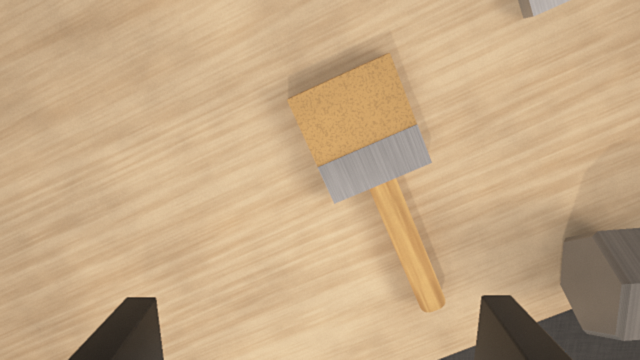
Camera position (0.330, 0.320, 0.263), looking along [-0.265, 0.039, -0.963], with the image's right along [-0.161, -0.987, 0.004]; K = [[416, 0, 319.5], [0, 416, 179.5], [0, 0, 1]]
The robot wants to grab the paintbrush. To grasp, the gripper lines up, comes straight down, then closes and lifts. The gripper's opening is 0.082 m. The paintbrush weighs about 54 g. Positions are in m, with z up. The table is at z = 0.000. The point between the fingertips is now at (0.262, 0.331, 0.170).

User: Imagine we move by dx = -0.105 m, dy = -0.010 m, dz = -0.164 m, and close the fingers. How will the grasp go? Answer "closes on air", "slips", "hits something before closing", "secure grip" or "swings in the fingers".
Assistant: hits something before closing

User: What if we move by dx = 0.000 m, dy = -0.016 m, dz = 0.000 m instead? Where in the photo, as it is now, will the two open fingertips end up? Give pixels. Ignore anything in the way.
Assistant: (222, 328) and (540, 326)

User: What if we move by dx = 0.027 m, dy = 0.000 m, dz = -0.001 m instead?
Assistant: (133, 241) and (469, 239)

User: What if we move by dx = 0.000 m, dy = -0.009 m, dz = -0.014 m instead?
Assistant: (207, 301) and (488, 299)
